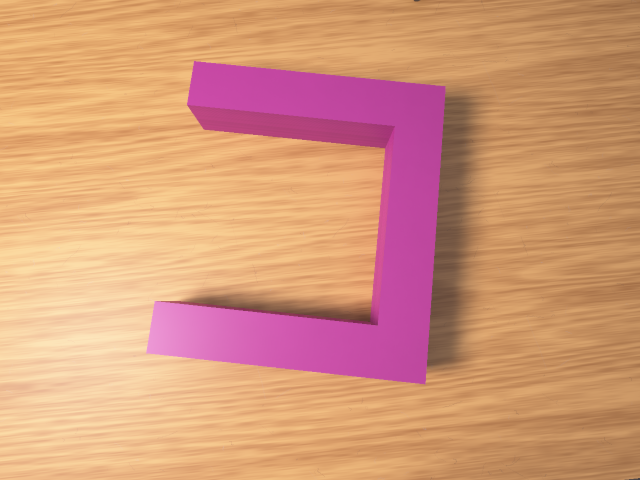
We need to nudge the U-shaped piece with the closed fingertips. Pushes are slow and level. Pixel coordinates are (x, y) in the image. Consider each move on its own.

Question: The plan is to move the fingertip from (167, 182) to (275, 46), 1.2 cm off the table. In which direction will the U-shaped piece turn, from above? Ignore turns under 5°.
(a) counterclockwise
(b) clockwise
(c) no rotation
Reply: b

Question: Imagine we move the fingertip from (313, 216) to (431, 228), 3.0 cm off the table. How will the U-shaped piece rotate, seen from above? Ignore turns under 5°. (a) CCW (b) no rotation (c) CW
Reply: b

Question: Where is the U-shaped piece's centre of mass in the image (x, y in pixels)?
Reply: (331, 222)
